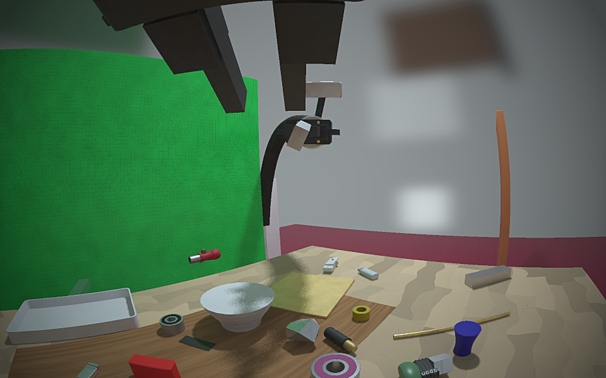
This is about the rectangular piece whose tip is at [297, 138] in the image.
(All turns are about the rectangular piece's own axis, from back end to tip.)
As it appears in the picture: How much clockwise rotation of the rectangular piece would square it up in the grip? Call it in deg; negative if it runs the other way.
-25
